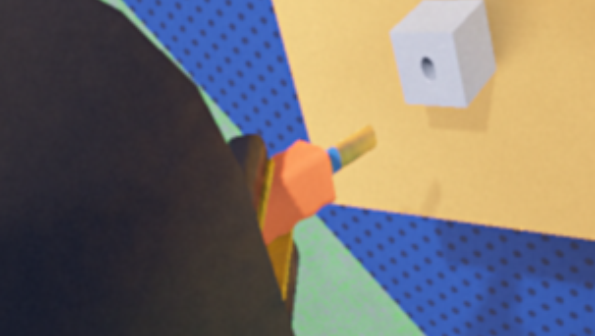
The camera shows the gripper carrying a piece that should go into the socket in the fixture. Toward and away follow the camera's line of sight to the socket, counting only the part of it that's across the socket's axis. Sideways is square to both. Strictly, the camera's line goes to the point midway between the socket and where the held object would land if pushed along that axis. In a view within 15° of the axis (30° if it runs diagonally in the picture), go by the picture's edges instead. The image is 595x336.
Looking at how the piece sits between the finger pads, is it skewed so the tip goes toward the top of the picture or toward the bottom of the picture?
Down
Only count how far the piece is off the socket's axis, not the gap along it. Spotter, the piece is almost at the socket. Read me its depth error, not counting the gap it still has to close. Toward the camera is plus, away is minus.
-1.9 mm
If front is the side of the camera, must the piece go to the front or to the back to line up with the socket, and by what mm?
To the front, 1.9 mm.
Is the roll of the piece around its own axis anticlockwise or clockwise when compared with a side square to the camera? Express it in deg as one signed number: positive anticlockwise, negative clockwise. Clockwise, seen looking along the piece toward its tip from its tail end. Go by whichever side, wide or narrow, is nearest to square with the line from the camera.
-32
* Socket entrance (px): (428, 69)
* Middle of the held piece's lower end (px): (371, 136)
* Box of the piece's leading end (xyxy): [366, 124, 376, 148]
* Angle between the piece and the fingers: 43°
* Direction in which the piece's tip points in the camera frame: [0.68, -0.31, 0.67]
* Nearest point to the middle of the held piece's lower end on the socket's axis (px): (374, 127)
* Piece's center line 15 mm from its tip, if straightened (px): (328, 183)
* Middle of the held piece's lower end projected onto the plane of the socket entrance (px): (425, 77)
